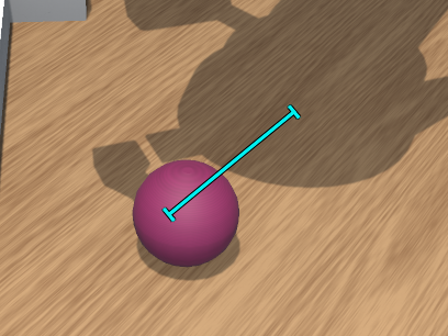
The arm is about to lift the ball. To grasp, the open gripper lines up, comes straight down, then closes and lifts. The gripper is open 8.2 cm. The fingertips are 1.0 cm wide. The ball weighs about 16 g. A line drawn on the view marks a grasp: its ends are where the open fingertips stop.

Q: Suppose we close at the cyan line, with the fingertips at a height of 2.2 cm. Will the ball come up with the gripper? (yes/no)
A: no
